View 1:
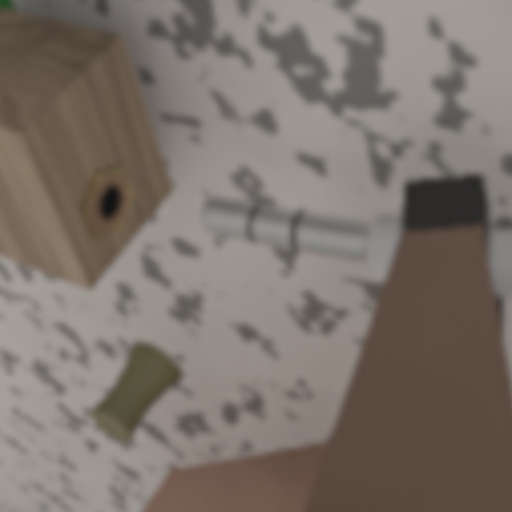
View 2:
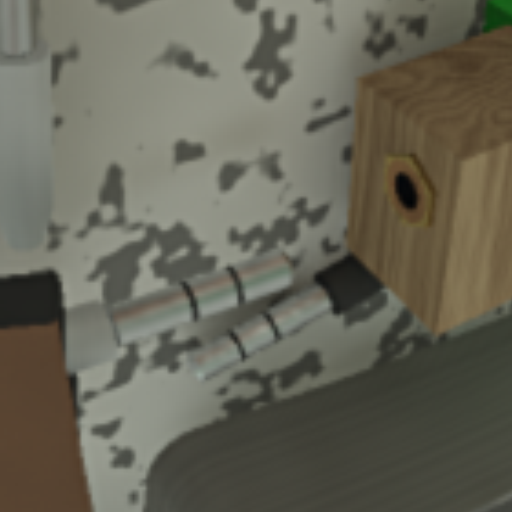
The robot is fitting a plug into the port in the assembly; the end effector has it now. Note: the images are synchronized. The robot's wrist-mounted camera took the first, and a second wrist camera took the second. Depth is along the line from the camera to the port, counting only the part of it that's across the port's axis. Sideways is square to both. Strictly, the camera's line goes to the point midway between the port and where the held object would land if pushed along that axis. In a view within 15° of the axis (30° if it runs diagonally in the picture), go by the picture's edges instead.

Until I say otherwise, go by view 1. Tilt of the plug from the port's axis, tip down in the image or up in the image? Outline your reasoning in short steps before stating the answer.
Tip at (208, 213)
50 mm back along its center line: (508, 263)
If it were straight, that would be at (503, 287)
The difference has a component of 24.0 px up in the image
At about 6.92 px/mm, that's 24.0 / 6.92 = 3.5 mm
Its tail end leans asin(3.5 / 50) = 4° that way, so its tip points down in the image
Answer: Down
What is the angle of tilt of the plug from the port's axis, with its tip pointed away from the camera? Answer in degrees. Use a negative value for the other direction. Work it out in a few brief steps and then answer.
If it were straight, the plug would be seen about 58° from end-on
It's seen about 59° from end-on
Its tail end leans 59 - 58 = 1° away from the camera, so its tip points toward the camera
Answer: -1
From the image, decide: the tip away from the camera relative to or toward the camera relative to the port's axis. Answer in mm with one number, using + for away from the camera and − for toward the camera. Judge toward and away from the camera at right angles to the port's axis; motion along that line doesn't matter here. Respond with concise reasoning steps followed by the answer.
View 1: tip at (208, 213), port at (110, 202)
View 2: tip at (287, 265), port at (406, 191)
Let g be the gap along the axis, d the offset away from view 1's camera, and s the offset downward in view 1
s ≈ -2.9 mm
In view 1 it looks 15.6 mm out along the axis: 0.8 g + 0.6 d + 0.01 s = 15.6
In view 2 it looks 4.1 mm across the axis (down is positive): -0.99 d + 0.12 s = 4.1
Solving: g = 22.9 mm, d = -4.5 mm
Answer: -4.5
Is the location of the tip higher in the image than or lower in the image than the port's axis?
Higher
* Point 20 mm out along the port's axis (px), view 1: (203, 230)
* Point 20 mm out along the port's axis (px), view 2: (302, 232)
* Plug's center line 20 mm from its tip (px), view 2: (169, 308)
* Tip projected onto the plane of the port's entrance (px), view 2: (404, 218)
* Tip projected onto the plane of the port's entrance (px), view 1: (100, 181)
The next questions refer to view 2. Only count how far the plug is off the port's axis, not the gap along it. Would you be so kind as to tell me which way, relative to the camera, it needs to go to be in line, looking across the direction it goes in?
Toward the camera
